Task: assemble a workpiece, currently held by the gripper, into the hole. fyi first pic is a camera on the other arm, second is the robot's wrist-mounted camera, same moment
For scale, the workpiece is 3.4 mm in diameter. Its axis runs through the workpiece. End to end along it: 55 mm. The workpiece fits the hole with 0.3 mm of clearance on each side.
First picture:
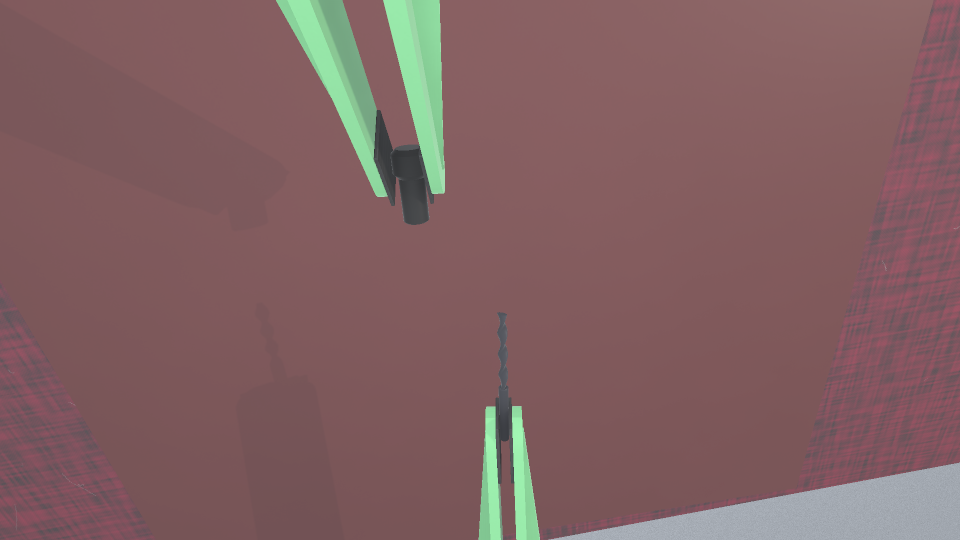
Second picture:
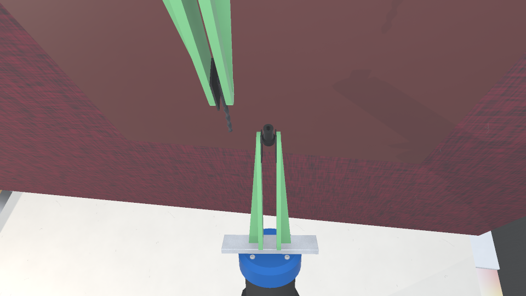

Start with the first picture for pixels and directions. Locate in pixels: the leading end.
[501, 313]
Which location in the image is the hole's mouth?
[416, 220]
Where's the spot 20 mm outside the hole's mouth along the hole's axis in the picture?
[423, 275]
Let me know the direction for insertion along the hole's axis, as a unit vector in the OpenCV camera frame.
[-0.06, -0.90, -0.43]
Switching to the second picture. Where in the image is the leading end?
[230, 131]
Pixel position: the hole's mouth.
[268, 128]
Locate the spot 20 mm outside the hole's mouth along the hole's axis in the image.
[267, 115]
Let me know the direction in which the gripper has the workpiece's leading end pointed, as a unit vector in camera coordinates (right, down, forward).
[0.01, 0.48, 0.88]
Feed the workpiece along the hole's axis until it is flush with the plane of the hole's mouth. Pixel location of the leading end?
[234, 147]
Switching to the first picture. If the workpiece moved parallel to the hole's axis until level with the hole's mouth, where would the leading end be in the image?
[498, 235]
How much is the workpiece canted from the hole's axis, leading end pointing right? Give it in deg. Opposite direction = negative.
1
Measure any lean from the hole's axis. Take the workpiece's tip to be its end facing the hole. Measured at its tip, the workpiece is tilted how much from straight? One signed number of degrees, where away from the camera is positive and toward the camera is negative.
-3°
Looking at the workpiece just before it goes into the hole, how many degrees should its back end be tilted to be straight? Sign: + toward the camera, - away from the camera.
+3°
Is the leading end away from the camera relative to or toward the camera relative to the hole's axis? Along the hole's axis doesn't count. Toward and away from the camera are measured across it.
Toward
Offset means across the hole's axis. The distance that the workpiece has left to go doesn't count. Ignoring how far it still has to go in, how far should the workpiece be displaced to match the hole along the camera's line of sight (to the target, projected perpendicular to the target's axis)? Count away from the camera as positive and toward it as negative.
+19.1 mm
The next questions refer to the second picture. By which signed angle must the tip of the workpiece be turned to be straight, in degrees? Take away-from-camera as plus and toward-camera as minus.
+3°
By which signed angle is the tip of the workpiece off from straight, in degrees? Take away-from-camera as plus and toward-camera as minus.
-3°
